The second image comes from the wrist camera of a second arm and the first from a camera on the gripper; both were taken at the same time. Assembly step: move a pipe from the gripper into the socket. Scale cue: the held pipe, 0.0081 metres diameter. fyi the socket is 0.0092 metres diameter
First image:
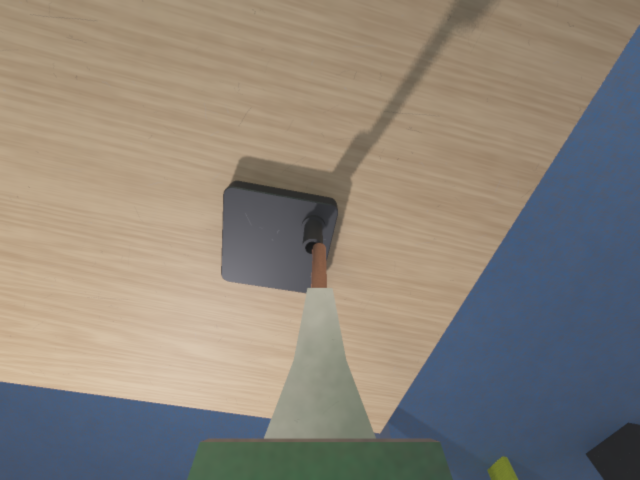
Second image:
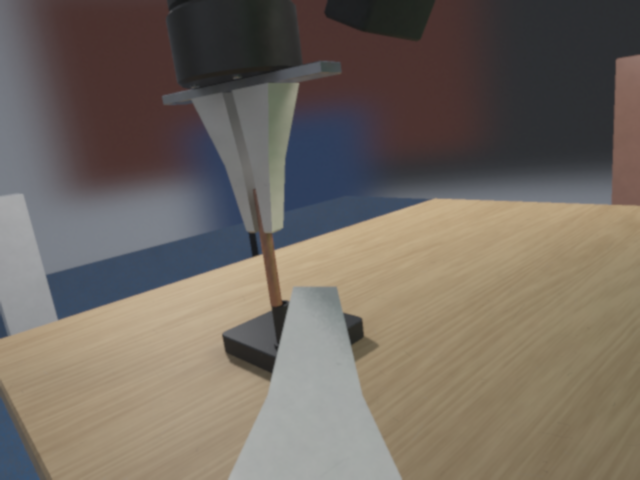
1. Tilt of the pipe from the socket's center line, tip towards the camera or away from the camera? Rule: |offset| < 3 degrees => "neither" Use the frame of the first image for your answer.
neither
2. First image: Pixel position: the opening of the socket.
(312, 248)
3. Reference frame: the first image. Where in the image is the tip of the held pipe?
(319, 248)
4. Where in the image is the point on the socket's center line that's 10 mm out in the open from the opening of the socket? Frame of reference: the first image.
(312, 256)
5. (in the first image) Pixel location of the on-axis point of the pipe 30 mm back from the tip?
(319, 277)
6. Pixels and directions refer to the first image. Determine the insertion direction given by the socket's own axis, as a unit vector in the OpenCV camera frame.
[0.00, -0.48, 0.88]
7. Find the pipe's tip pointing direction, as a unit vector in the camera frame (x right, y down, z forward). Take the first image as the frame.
[0.00, -0.48, 0.88]
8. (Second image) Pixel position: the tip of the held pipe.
(276, 304)
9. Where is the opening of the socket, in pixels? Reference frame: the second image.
(280, 303)
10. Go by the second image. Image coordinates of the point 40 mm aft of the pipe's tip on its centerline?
(267, 247)
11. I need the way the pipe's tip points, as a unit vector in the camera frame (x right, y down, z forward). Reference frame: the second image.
[0.12, 0.96, 0.24]
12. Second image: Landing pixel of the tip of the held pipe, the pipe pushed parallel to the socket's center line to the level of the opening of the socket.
(276, 305)
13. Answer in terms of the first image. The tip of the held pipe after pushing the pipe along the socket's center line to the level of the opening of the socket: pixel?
(319, 247)
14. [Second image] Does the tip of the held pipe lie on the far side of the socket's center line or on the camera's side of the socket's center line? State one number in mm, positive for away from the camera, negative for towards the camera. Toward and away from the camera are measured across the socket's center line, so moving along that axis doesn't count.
-3.3
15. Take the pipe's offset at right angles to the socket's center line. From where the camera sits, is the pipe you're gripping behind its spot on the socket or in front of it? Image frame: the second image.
In front
